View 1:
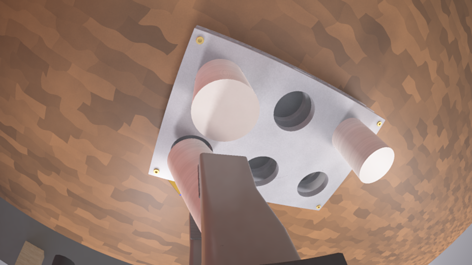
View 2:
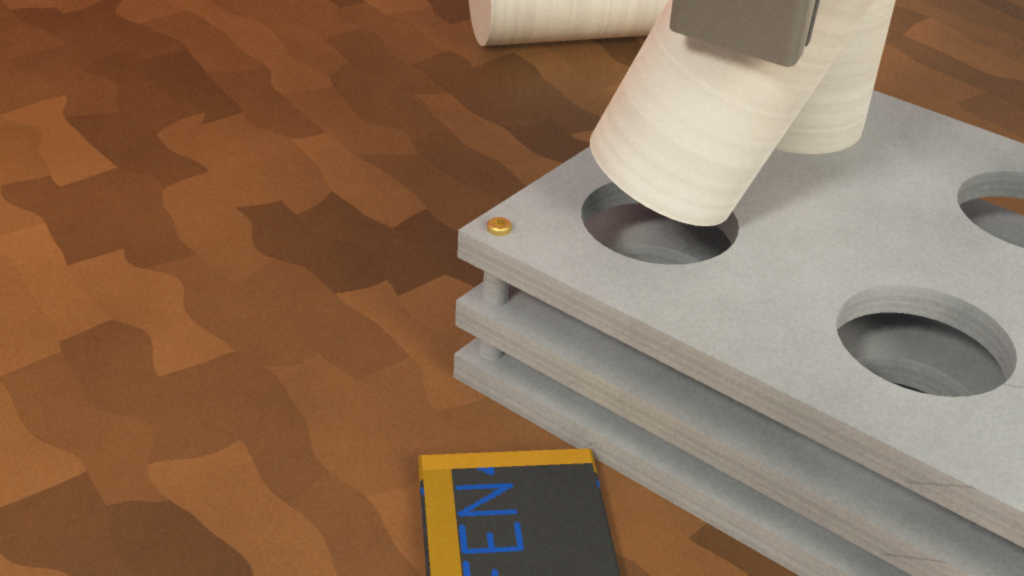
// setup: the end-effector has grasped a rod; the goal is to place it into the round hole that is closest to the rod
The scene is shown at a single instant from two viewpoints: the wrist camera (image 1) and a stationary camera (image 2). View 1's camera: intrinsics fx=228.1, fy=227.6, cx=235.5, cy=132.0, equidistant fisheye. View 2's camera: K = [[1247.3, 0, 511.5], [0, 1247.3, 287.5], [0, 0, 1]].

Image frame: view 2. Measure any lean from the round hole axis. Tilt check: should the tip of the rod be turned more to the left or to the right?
right

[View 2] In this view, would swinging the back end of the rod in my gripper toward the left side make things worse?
No

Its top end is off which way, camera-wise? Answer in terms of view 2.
Away from the camera.

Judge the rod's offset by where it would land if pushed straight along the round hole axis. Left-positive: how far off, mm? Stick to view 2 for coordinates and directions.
1.1 mm

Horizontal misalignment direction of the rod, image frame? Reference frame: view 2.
left

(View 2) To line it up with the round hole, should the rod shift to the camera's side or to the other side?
the camera's side

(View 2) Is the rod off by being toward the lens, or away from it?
Away from the lens, 1.8 mm.
